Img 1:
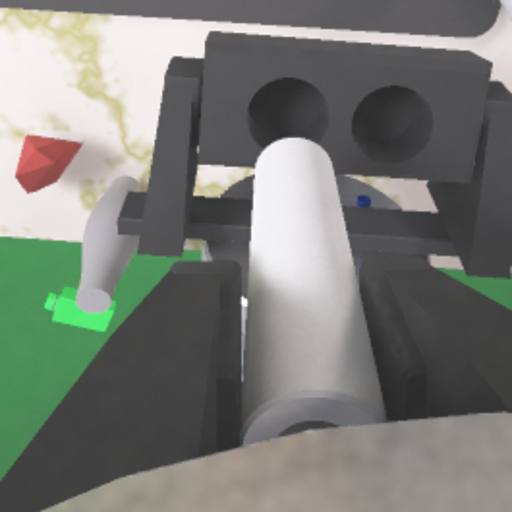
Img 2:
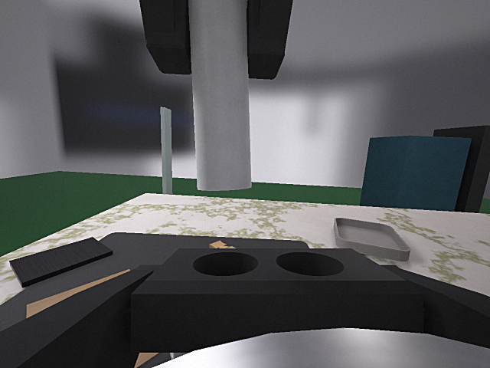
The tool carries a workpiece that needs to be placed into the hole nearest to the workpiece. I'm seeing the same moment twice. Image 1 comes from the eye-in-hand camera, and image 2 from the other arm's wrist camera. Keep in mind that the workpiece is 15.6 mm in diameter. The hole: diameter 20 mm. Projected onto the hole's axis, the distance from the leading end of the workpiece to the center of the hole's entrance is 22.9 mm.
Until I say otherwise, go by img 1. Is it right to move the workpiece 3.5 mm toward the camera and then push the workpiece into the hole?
No. Swing the workpiece's tail end 3° right and 4° toward the camera, pivoting on its tip. Then make that move, and guide it straight in.
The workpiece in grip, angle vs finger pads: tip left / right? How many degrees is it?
3° right
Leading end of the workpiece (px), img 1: (293, 173)
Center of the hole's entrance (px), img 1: (288, 117)
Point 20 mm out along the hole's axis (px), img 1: (294, 150)
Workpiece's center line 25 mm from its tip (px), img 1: (300, 255)
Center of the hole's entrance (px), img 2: (225, 262)
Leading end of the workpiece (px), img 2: (224, 187)
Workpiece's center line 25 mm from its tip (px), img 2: (221, 99)
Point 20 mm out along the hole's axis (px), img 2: (226, 197)
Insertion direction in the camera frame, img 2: [0.00, 1.00, -0.01]
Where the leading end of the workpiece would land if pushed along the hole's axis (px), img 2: (224, 266)
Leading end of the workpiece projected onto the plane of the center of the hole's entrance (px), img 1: (286, 131)
